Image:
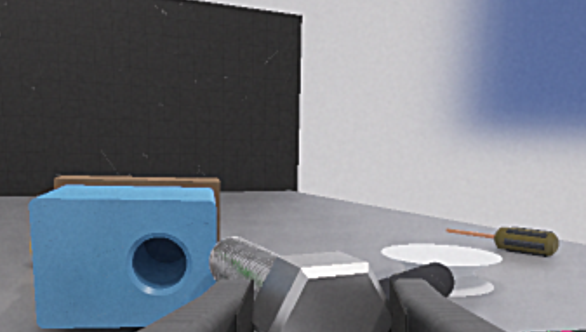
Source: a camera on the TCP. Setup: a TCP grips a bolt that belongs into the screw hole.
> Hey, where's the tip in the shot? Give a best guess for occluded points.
(233, 261)
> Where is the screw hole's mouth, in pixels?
(159, 264)
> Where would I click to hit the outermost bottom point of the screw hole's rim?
(160, 290)
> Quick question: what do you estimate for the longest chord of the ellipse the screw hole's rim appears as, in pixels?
55
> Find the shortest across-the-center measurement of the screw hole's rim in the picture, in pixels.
52
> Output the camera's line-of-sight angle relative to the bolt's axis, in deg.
19
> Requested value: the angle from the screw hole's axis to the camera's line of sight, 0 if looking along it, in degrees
12
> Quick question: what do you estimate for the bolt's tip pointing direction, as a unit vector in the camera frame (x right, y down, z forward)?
[-0.39, -0.20, 0.90]
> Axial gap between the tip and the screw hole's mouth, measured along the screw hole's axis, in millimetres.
Hard to tell when looking along the axis: roughly 0 to 16 mm. A look from the side would settle it.
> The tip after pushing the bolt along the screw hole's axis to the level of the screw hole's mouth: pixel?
(232, 258)
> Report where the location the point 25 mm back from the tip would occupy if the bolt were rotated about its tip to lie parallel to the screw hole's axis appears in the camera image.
(236, 275)
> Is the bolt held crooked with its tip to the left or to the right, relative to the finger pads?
Left
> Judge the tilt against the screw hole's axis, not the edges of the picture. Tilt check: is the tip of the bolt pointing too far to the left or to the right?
left
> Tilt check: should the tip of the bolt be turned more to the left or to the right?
right
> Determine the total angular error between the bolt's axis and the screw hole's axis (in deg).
13
